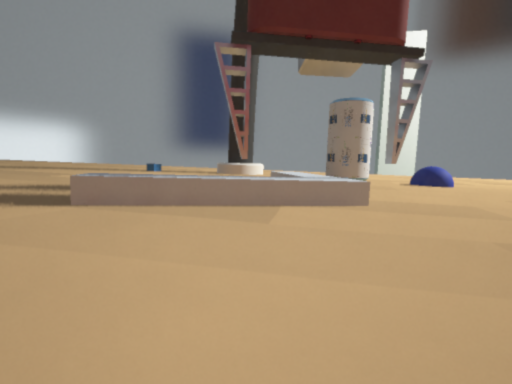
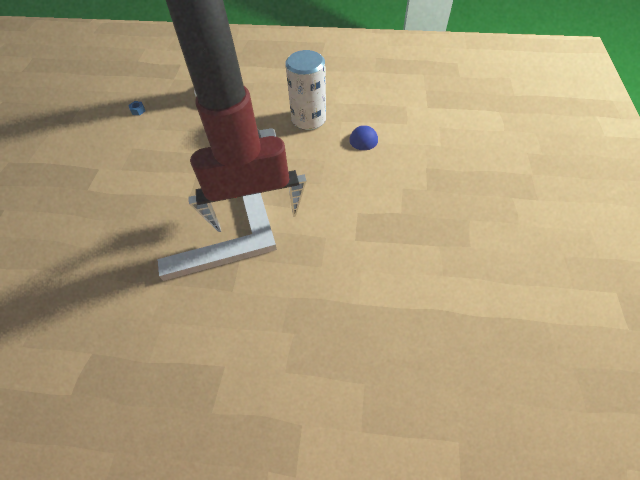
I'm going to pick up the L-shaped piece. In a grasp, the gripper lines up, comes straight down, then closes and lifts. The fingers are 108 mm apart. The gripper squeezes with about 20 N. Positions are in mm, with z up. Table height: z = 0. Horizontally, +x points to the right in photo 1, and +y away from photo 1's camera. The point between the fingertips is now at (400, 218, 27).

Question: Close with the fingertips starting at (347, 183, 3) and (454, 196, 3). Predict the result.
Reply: A finger hits the L-shaped piece on the way in.
